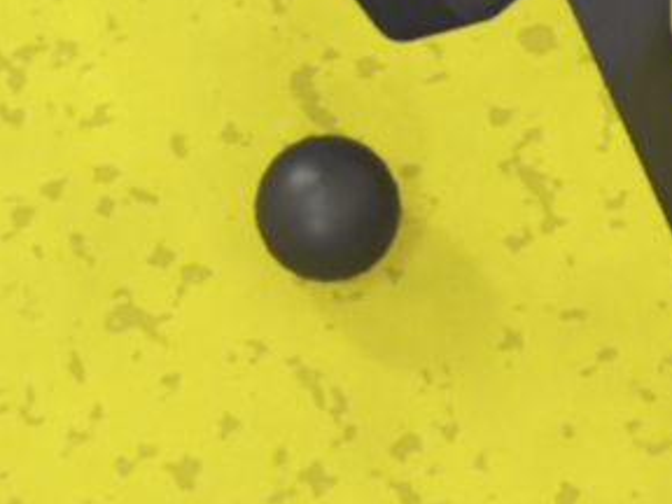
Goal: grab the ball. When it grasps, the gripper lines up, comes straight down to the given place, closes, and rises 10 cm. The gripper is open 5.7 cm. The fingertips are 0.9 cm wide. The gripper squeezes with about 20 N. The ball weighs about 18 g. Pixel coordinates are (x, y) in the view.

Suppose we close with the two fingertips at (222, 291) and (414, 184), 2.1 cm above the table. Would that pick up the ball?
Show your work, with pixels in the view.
Way in: clear.
The fingers overlap it by 1.7 cm from their tips.
Width at the pads: 3.7 cm
Once gripped, the pads press on it about 15° from head-on.
Weight: about 18 g
Center of mass: (327, 208), 0.7 cm horizontally from the middle of where it's gripped
The pads can hold that.
Answer: Yes
